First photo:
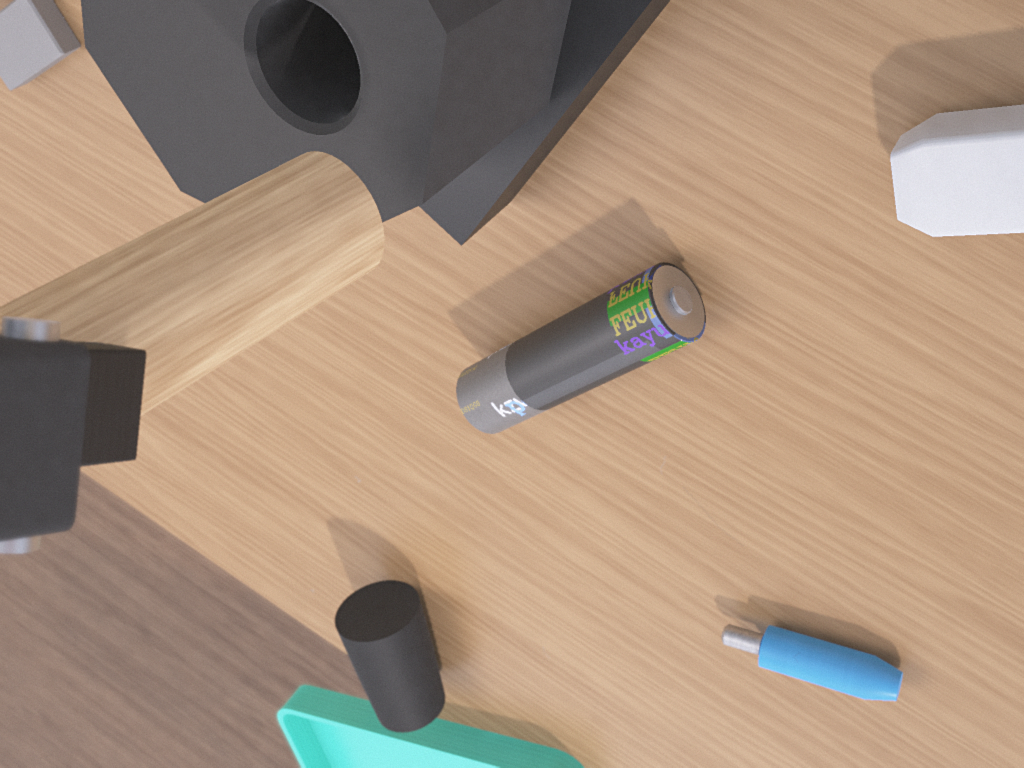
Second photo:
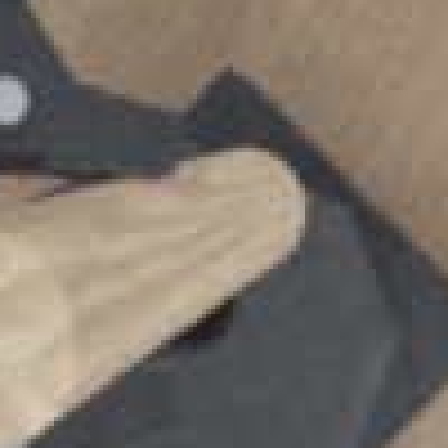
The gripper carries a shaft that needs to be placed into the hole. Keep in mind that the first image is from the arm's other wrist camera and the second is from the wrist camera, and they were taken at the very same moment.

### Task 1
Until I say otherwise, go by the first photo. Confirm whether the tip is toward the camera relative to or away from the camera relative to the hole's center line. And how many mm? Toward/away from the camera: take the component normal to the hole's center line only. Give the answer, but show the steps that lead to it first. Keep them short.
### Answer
The first photo: tip at (335, 214), hole at (302, 65)
The second photo: tip at (245, 209), hole at (179, 294)
Let g be the gap along the axis, d the offset away from the first photo's camera, and s the offset downward in the first photo
s ≈ 20.7 mm
In the first photo it looks 6.3 mm out along the axis: 0.69 g + 0.72 d - 0.06 s = 6.3
In the second photo it looks -12.5 mm across the axis (down is positive): 0.93 d - 0.36 s = -12.5
Solving: g = 16.6 mm, d = -5.4 mm
Answer: Toward, 5.4 mm
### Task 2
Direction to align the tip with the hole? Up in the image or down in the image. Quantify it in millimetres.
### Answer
Up, 20.7 mm
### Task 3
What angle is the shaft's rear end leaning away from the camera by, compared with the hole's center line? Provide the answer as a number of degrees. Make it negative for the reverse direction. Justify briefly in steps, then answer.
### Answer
Tip at (335, 214)
30 mm back along its center line: (170, 307)
If it were straight, that would be at (197, 315)
The difference has a component of 20.2 px away from the camera
At about 4.63 px/mm, that's 20.2 / 4.63 = 4.4 mm
Its rear end leans asin(4.4 / 30) = 8° that way, so its tip points toward the camera
Answer: 8
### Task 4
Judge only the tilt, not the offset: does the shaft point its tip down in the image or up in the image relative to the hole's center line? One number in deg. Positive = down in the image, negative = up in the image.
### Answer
4
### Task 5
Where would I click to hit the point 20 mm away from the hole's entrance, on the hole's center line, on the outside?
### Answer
(216, 111)
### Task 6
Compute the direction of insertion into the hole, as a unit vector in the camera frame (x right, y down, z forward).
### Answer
[0.47, -0.53, 0.70]
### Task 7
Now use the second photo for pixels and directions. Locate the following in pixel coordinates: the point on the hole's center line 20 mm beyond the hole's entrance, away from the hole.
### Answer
(141, 296)
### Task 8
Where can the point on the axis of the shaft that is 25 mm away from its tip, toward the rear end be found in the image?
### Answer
(199, 231)
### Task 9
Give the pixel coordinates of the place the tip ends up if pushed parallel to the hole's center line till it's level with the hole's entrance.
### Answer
(270, 214)
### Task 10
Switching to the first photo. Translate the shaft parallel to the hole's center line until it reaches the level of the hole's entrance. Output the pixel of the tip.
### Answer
(397, 169)
